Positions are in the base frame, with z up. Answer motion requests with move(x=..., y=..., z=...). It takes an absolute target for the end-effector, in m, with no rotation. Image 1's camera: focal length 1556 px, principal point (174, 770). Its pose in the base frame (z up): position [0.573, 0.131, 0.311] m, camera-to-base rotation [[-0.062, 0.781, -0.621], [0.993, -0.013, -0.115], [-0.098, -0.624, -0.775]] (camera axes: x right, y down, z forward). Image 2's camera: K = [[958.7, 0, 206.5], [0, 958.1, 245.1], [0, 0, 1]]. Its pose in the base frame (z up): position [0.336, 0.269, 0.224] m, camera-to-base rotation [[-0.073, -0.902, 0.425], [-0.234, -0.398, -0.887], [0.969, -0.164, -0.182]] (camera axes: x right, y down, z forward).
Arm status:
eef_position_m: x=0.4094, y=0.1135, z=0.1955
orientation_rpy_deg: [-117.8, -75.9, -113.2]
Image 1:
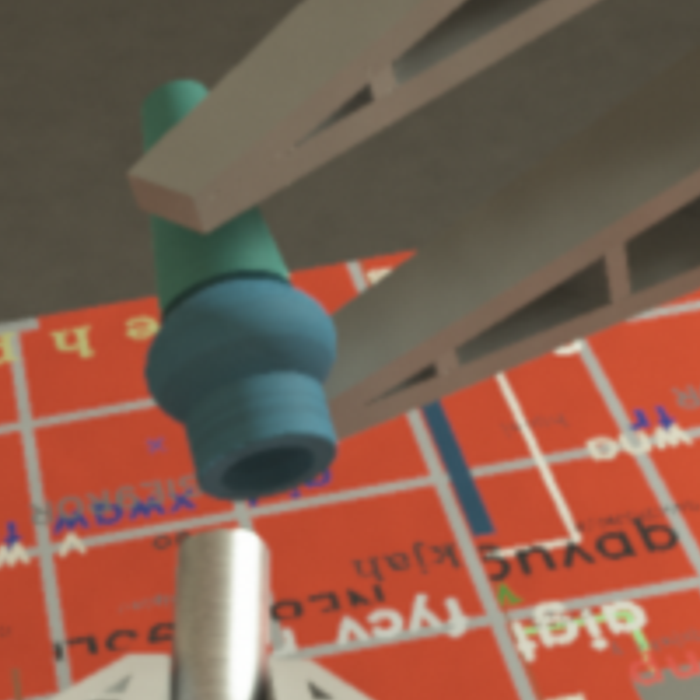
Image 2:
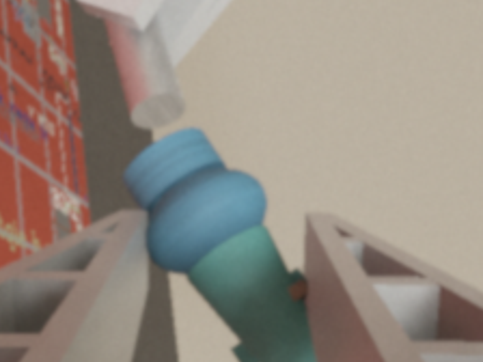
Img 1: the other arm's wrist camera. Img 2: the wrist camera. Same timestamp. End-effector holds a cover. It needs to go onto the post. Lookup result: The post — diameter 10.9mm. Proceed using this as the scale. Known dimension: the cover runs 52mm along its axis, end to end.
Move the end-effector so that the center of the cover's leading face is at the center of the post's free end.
move(x=0.4227, y=0.1085, z=0.1939)

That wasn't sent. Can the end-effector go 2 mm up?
move(x=0.4094, y=0.1135, z=0.1975)

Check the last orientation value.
[-117.8, -75.9, -113.2]
